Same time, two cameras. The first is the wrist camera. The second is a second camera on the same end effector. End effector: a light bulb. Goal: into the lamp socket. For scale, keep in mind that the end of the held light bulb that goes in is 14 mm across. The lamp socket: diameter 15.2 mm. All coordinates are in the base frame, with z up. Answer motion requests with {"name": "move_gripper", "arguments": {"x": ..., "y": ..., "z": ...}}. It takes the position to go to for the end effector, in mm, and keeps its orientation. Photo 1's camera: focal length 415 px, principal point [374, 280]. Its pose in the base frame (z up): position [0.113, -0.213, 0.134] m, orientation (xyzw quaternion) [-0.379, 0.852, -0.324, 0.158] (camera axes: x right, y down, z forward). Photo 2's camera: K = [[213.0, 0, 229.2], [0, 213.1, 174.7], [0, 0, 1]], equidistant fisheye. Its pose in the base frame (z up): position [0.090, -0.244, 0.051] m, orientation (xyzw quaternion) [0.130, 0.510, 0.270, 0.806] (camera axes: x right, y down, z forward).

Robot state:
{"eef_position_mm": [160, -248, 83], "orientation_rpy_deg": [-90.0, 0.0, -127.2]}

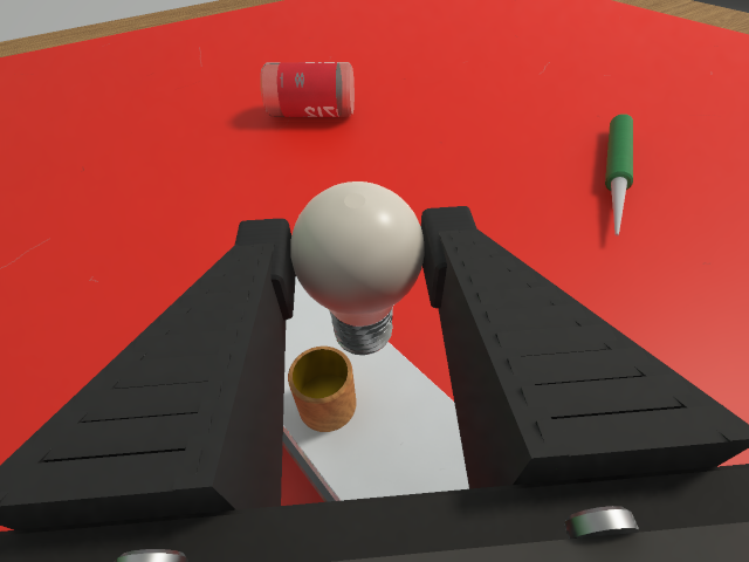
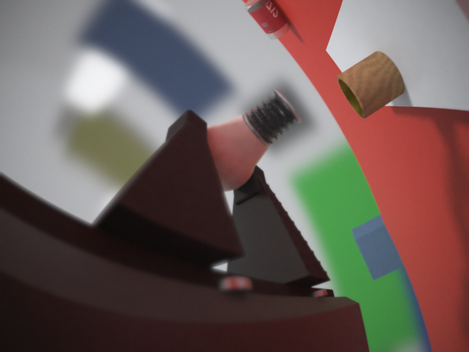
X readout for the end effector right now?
160 mm
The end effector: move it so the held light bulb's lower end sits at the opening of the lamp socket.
{"name": "move_gripper", "arguments": {"x": 169, "y": -239, "z": 63}}
